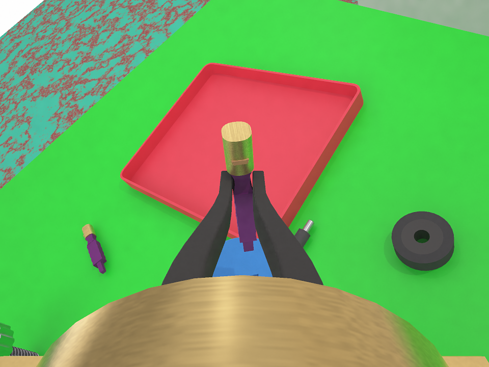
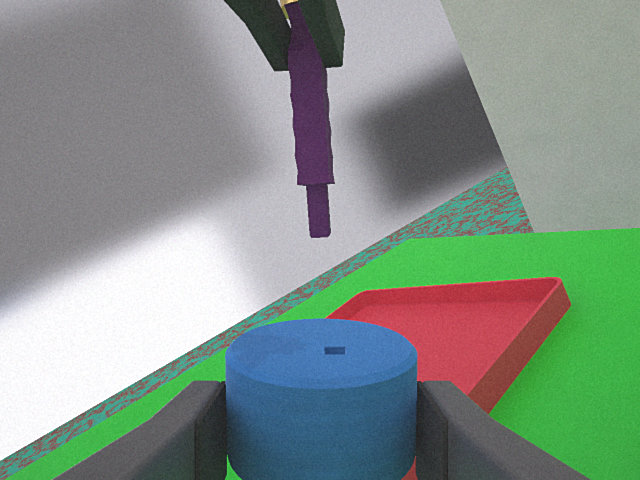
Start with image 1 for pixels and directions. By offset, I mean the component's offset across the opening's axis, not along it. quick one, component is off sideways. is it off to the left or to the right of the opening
to the left
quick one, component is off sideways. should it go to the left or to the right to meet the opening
to the right
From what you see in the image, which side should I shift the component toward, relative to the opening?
The right
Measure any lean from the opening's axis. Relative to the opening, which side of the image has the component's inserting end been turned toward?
Right
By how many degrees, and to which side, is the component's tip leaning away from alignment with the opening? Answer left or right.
4 degrees, right
